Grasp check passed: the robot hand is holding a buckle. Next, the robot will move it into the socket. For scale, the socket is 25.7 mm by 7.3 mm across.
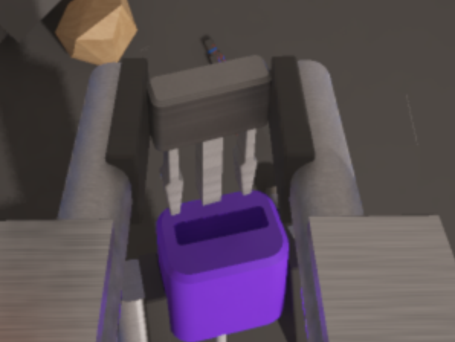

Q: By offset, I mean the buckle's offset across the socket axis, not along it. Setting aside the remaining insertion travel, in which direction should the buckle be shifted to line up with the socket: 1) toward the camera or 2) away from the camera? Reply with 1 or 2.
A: 1

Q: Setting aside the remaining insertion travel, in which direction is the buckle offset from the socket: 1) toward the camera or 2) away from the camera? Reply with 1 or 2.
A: 2

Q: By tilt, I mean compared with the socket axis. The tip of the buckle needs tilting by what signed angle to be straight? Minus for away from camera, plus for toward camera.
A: +4°

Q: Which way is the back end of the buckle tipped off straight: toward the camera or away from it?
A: The back end is tipped toward the camera.

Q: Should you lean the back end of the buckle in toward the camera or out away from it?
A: away

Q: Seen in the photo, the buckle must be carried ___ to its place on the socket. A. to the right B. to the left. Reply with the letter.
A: A

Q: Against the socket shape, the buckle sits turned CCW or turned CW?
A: CCW

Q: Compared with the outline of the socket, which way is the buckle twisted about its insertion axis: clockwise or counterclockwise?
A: It's twisted counterclockwise.

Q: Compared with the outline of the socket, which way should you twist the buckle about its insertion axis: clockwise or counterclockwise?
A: Twist it clockwise.

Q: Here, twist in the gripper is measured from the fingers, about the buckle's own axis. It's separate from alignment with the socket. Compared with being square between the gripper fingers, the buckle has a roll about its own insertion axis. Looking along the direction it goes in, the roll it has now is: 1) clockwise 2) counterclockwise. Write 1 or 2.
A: 2
